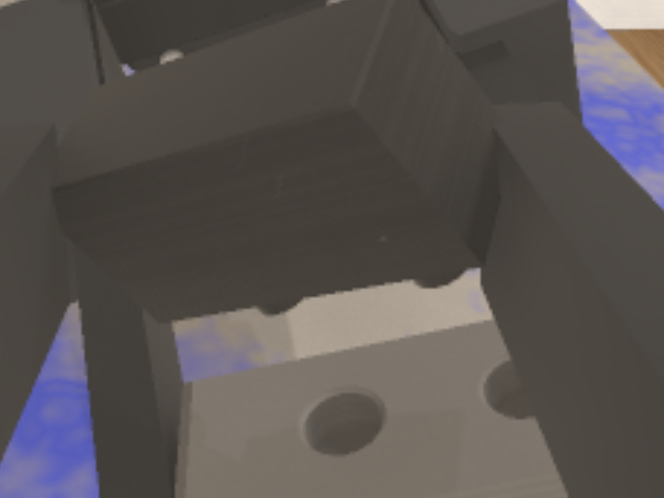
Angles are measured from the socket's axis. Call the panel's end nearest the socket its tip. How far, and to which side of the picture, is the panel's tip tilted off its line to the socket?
21° to the right

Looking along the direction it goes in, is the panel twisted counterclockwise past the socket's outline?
No.

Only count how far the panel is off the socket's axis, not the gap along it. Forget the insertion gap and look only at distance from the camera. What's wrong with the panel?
Too far from the camera.

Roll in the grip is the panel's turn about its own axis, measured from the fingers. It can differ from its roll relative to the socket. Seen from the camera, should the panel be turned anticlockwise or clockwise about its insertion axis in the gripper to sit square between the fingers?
Anticlockwise

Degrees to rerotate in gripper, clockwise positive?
-22°

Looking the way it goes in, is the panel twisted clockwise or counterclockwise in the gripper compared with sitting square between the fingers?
It's twisted clockwise in the gripper.

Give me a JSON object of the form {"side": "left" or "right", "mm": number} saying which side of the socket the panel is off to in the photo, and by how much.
{"side": "left", "mm": 3}

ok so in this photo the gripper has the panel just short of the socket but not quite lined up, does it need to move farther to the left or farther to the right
farther to the right
